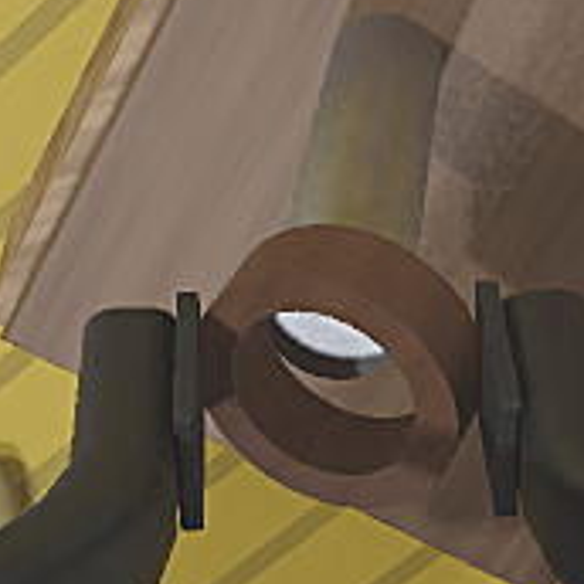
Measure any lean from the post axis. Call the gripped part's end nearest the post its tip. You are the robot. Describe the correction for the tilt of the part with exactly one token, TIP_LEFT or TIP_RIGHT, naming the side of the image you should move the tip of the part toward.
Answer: TIP_LEFT
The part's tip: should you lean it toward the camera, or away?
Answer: away
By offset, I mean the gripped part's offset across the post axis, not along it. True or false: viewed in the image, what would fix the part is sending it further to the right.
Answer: False
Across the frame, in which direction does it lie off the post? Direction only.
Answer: right
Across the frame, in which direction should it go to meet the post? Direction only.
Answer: left
